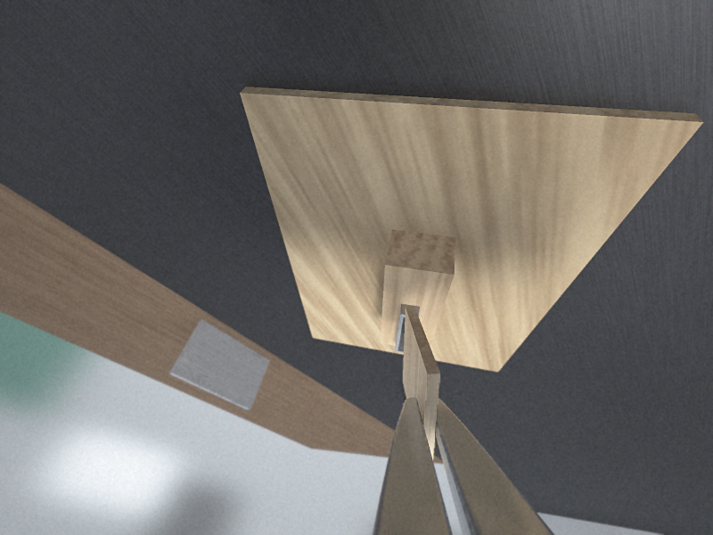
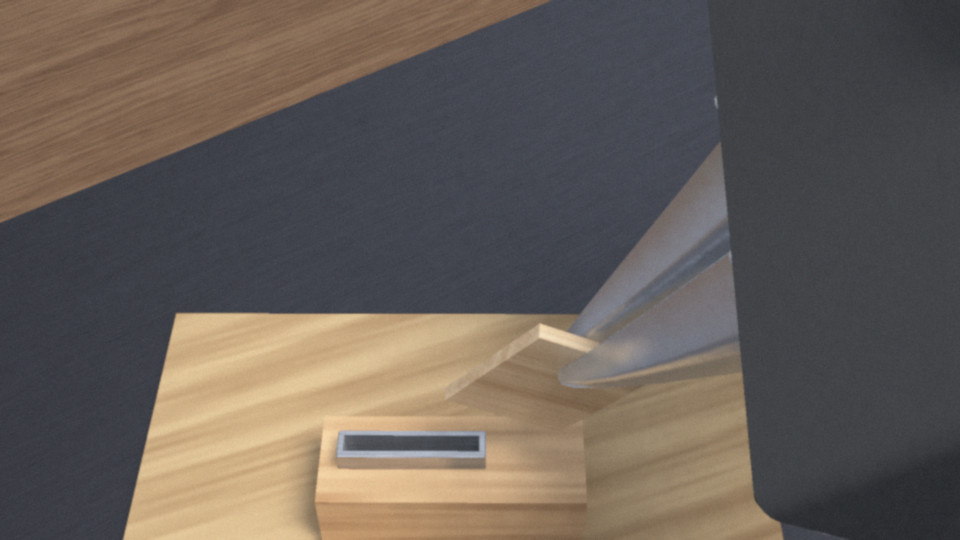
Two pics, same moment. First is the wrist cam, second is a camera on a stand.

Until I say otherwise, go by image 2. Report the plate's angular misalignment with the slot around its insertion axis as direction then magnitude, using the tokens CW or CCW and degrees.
CCW 3

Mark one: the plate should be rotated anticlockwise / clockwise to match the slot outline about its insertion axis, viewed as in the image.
clockwise

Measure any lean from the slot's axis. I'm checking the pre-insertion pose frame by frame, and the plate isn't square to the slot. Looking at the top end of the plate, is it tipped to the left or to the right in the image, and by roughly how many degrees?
To the right, about 32°

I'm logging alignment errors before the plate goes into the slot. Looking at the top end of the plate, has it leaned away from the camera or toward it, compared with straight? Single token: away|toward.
toward

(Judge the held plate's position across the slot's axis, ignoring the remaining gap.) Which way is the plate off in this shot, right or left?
It's off to the right.

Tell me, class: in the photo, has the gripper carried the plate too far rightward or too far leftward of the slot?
It has carried it too far rightward.

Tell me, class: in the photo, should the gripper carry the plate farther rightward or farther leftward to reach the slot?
It should carry it farther leftward.

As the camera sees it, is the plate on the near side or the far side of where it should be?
the near side
